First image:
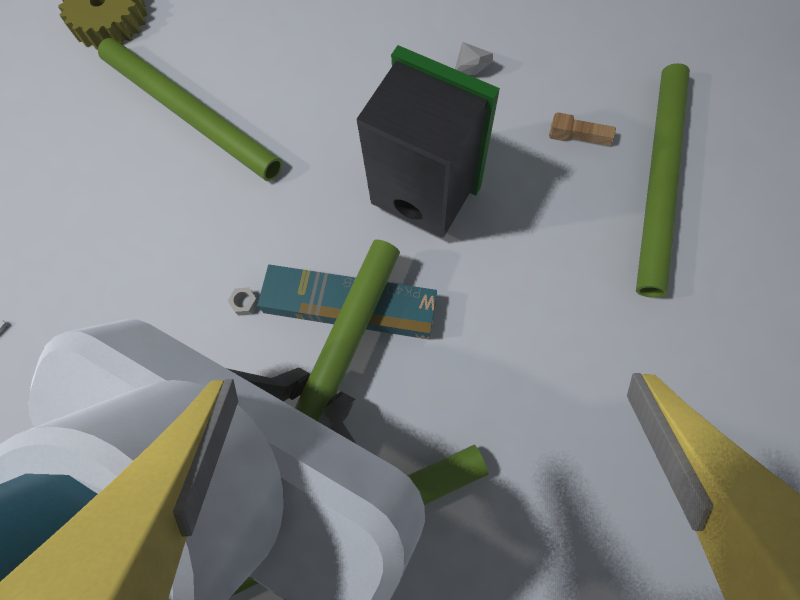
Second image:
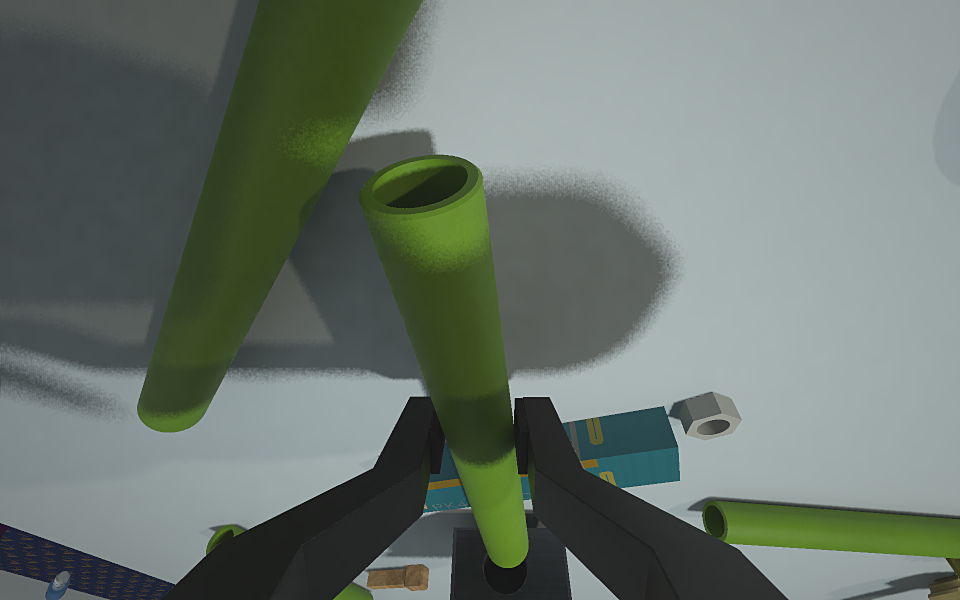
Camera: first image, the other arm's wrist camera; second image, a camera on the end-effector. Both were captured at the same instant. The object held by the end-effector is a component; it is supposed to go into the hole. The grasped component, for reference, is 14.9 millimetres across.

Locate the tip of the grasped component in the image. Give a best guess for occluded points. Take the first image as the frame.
(386, 247)

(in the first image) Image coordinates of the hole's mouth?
(407, 210)

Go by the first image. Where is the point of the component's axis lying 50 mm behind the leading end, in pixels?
(345, 336)

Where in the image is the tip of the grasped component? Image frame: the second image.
(507, 543)

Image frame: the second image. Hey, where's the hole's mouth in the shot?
(505, 567)

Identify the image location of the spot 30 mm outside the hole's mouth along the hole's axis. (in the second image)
(508, 543)

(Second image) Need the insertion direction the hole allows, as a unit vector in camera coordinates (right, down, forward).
[0.01, 0.72, 0.70]

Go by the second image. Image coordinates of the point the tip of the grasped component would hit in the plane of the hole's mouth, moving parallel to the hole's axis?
(504, 561)

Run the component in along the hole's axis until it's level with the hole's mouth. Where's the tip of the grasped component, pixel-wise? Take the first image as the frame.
(408, 212)

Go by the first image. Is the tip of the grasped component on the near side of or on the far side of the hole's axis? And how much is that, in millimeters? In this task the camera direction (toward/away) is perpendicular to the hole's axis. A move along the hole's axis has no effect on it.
Far side, 2.0 mm

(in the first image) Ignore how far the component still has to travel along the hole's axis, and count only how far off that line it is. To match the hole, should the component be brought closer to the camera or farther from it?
Closer

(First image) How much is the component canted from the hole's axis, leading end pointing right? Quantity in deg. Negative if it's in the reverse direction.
-6

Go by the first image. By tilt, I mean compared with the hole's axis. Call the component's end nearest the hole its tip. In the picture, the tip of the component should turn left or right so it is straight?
right

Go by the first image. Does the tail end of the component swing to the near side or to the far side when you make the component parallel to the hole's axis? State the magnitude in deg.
Far side, 2°

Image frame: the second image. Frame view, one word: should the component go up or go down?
down

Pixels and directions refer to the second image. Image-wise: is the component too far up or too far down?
Too far up
